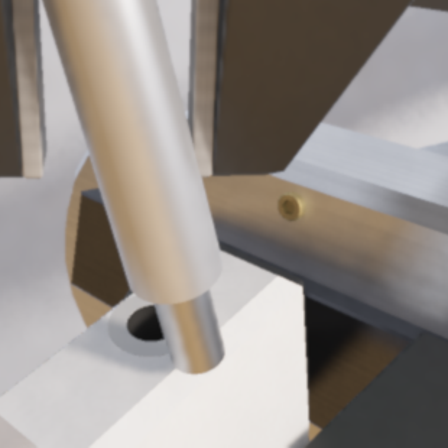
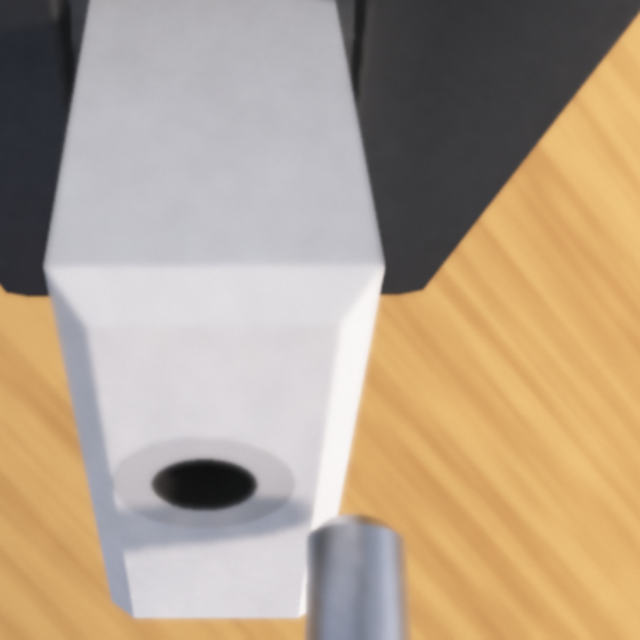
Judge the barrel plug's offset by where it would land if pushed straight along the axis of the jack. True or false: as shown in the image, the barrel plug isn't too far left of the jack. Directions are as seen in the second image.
True
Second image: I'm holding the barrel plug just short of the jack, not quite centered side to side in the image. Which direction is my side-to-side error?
Rightward.
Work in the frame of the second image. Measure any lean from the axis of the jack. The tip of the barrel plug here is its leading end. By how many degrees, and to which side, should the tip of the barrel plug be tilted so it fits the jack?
6° to the left
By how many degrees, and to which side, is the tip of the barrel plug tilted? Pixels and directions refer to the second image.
6° to the right
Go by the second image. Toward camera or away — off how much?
2.9 mm away from the camera.
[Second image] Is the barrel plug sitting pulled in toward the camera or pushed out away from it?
Pushed out away from the camera, 2.9 mm.
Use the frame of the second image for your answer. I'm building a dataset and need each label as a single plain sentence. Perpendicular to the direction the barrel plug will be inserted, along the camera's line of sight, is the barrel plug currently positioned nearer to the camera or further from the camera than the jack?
It is positioned further from the camera.
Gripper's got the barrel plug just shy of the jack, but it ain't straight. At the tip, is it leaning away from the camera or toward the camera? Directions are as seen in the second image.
Toward
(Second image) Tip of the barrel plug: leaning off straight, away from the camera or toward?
Toward
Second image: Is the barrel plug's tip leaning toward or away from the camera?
It's leaning toward the camera.
